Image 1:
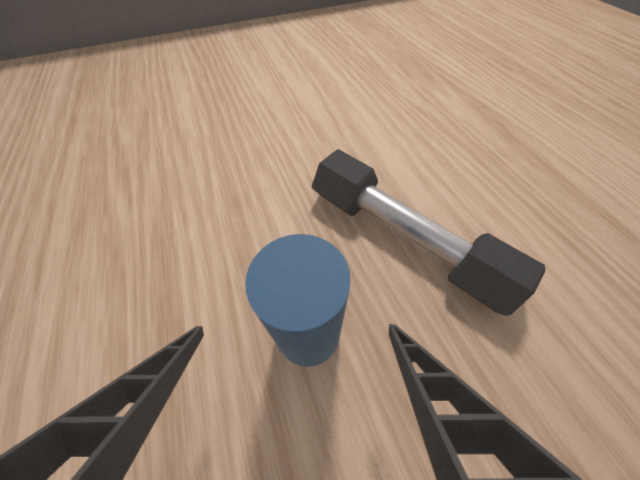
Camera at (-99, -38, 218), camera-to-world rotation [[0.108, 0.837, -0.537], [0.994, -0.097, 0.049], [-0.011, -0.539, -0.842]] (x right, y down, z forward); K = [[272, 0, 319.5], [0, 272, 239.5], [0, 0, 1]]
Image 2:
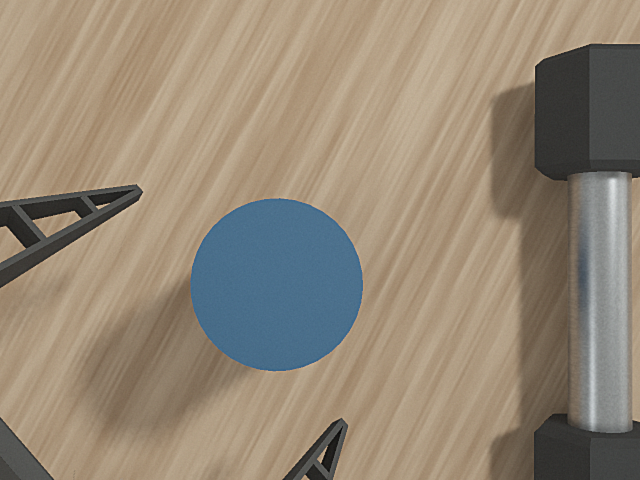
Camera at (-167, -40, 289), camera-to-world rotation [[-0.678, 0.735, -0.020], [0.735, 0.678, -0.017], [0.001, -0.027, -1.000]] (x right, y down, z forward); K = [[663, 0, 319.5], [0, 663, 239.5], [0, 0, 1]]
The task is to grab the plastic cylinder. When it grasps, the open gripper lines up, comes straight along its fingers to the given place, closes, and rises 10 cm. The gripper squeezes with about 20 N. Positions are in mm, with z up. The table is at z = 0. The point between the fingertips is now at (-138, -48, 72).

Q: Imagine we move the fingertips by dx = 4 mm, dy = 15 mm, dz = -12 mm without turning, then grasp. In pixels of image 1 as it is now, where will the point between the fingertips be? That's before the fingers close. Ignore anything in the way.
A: (324, 340)

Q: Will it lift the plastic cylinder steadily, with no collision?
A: No.

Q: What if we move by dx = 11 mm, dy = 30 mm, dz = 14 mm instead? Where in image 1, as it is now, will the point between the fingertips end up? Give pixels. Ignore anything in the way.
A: (359, 339)

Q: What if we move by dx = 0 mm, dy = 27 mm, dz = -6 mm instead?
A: (345, 327)

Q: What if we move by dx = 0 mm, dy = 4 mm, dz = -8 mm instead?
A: (303, 333)

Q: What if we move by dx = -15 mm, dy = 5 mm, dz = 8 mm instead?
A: (301, 296)

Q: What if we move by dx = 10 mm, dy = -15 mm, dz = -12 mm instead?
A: (271, 358)

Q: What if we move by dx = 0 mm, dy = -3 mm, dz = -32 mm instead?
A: (296, 343)

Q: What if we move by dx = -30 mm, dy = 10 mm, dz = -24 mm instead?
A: (310, 291)
